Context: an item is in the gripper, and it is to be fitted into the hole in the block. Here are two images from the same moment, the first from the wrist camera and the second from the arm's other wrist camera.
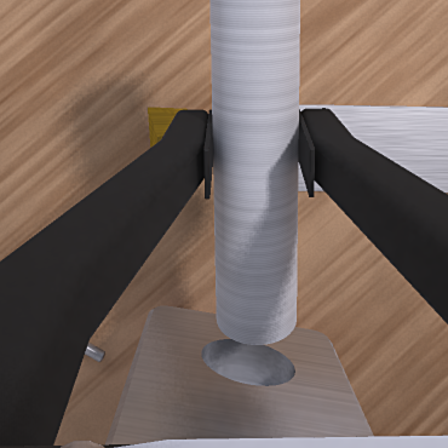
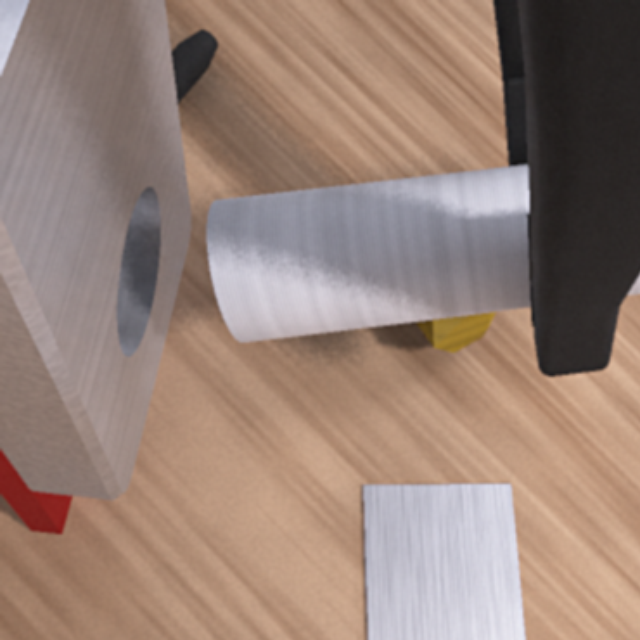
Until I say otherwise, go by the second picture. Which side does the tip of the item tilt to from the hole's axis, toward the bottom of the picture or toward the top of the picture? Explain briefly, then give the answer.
Tip at (231, 272)
30 mm back along its center line: (421, 249)
If it were straight, that would be at (420, 306)
The difference has a component of 55.0 px toward the top of the picture
At about 6.21 px/mm, that's 55.0 / 6.21 = 8.9 mm
Its rear end leans asin(8.9 / 30) = 17° that way, so its tip points toward the bottom of the picture
Answer: down
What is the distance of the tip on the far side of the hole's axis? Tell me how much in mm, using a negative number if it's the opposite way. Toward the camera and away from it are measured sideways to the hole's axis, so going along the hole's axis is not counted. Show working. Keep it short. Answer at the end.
The second picture: tip at (231, 272), hole at (140, 272)
The first picture: tip at (256, 316), hole at (248, 360)
Let g be the gap along the axis, d the offset away from the second picture's camera, and s the offset downward in the second picture
s ≈ -2.6 mm
In the second picture it looks 12.8 mm out along the axis: 0.98 g + 0.2 d = 12.8
In the first picture it looks 0.3 mm across the axis (right is positive): -0.61 d + 0.79 s = 0.3
Solving: g = 13.8 mm, d = -3.9 mm
Answer: -3.9
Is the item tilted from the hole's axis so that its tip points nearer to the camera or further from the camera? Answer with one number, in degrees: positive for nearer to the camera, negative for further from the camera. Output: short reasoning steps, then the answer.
If it were straight, the item would be seen about 83° from end-on
It's seen about 75° from end-on
Its rear end leans 83 - 75 = 8° nearer to the camera, so its tip points further from the camera
Answer: -8
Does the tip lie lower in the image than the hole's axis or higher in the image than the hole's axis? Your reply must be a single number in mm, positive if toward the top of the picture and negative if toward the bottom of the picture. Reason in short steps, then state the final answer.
Tip at (231, 272), hole at (140, 272)
Gap along the axis ≈ 13.9 mm
Pushed straight in, it lands at (137, 255)
Its miss has a component of 16.8 px toward the top of the picture
Scale that way ≈ 6.44 px/mm
Offset = 16.8 / 6.44 = 2.6 mm
Answer: +2.6
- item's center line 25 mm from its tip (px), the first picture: (256, 234)
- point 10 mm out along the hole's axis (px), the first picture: (254, 324)
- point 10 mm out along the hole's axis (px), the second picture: (206, 284)
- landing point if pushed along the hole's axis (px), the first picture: (248, 368)
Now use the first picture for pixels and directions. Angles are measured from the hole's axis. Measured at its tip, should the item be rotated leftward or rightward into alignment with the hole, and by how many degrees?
Leftward, 8°
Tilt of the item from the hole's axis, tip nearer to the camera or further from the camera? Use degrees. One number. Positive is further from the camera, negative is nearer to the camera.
+17
